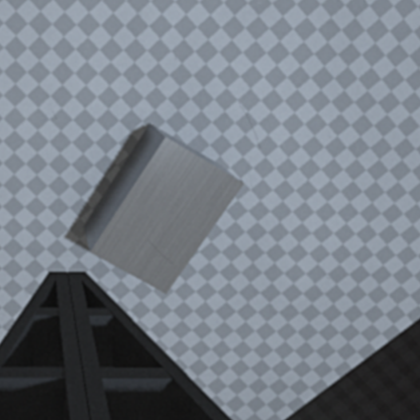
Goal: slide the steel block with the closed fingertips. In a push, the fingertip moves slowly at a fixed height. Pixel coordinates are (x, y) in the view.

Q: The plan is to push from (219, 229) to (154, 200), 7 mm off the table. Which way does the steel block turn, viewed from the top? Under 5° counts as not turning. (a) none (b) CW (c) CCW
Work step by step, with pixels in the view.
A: In the view, it goes mostly left.
The center of mass is at (157, 206). Projected to the push's height, it's at (153, 199).
The push's line passes through the center of mass.
Pushing left, through the center of mass, slides it with almost no turn.
Answer: a
